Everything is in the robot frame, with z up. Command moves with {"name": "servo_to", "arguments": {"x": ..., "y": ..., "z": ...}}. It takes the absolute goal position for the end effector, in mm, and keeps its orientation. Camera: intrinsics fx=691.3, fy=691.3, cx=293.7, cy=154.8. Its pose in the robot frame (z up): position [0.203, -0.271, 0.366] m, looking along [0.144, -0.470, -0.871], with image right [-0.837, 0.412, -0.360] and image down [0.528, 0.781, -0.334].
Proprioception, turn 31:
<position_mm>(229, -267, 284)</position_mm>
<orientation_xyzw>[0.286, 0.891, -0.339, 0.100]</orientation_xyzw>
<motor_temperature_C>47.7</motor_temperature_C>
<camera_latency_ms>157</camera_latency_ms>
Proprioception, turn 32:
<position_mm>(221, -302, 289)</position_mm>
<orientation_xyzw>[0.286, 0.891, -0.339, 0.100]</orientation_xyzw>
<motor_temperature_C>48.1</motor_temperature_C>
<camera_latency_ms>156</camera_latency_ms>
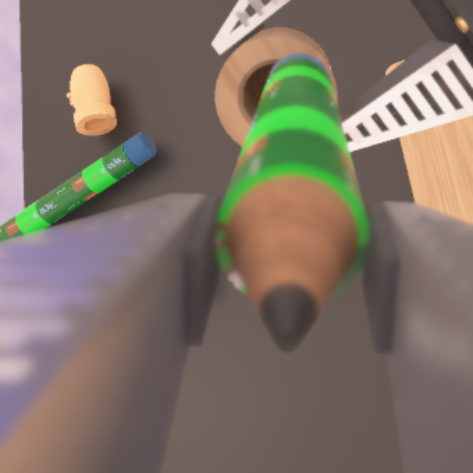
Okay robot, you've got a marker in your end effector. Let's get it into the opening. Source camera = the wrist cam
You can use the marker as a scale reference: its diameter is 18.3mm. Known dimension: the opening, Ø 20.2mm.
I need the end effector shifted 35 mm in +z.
{"name": "servo_to", "arguments": {"x": 221, "y": -302, "z": 324}}
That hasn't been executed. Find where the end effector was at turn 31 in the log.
(229, -267, 284)
